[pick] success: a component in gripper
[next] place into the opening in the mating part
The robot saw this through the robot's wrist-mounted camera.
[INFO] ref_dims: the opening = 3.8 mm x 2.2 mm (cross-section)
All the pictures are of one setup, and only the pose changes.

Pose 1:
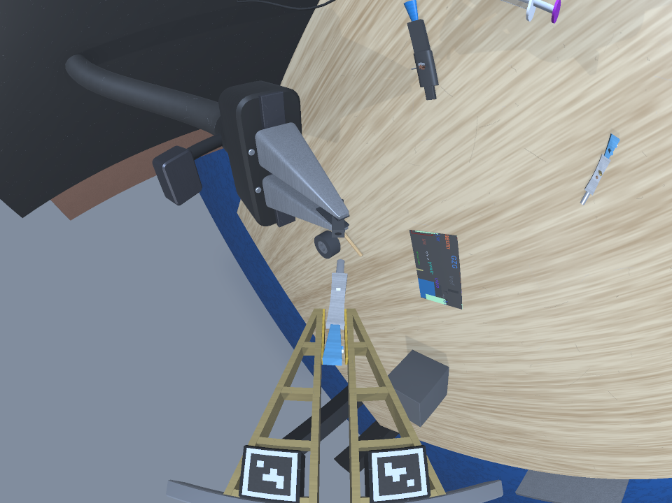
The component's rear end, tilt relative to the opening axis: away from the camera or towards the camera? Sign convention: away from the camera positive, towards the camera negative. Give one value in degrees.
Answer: -5
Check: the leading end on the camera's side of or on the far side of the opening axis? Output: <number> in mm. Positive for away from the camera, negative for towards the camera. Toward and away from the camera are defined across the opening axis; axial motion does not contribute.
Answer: -3.8
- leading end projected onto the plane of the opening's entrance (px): x=340, y=228

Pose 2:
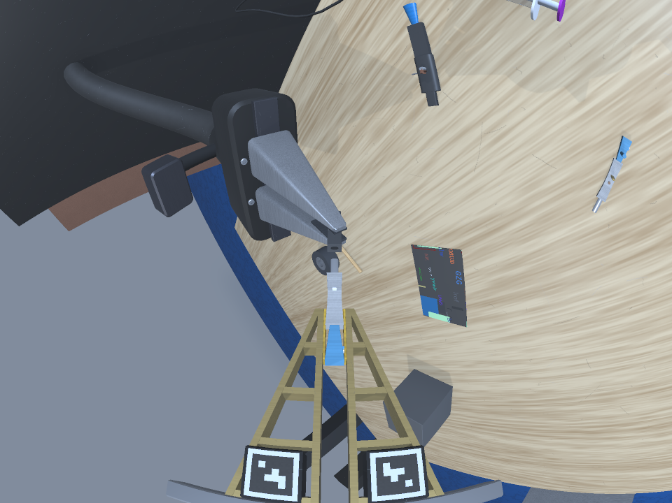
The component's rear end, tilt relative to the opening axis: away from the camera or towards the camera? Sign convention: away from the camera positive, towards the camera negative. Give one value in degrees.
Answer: 0
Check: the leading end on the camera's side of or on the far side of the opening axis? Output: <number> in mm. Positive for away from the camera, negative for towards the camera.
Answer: 0.0
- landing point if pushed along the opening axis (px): x=334, y=248
